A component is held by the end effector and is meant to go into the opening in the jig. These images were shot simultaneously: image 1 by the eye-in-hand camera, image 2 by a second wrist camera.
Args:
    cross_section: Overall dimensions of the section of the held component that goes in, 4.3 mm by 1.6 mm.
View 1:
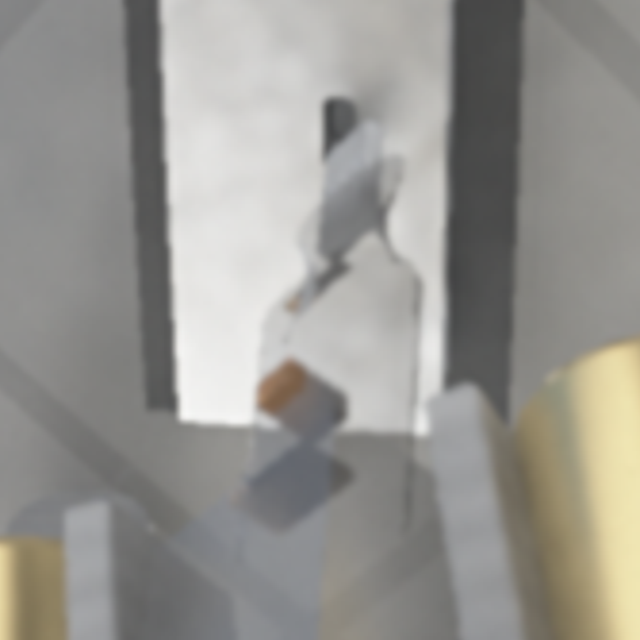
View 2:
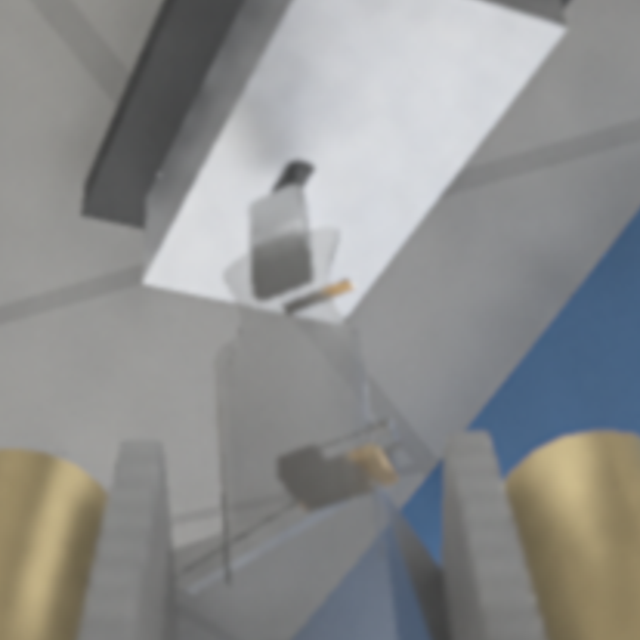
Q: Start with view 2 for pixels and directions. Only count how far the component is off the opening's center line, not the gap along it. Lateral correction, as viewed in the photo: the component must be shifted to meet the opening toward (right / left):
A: Right

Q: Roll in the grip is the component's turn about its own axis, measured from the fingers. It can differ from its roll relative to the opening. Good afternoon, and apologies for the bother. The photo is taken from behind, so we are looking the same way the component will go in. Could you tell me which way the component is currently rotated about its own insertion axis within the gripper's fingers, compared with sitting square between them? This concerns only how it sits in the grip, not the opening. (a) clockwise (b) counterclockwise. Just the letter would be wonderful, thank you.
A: b

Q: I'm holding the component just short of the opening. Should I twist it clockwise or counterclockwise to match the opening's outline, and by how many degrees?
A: Counterclockwise, 43 degrees.

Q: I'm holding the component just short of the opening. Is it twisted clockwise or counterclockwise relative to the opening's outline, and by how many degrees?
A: Clockwise, 43 degrees.

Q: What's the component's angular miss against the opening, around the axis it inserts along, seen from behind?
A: 43 degrees clockwise

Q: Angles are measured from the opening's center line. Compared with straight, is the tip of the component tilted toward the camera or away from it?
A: The tip is tilted 13° away from the camera.

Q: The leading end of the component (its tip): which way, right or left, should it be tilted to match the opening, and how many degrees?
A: Right, 2°
